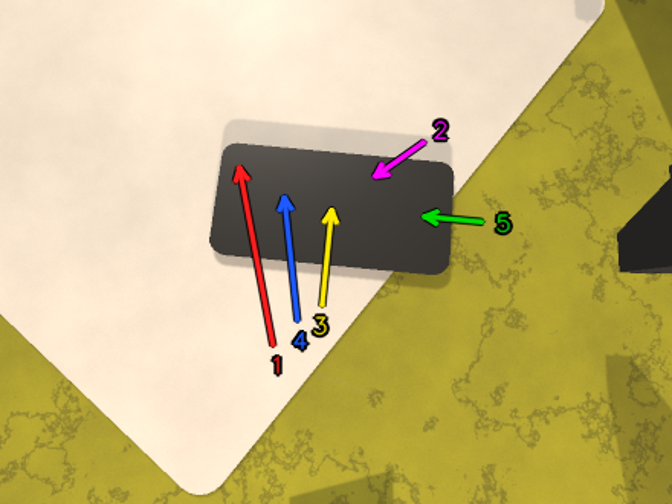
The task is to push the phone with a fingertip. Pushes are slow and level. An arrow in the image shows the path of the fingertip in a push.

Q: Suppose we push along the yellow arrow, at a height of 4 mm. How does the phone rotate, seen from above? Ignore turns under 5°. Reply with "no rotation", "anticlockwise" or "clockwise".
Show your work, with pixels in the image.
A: The push goes from [322, 305] to [331, 210].
In the image, it goes mostly up.
The center of mass is at [333, 208].
The push's line passes through the center of mass.
Pushing up, through the center of mass, slides it with almost no turn.
Answer: no rotation
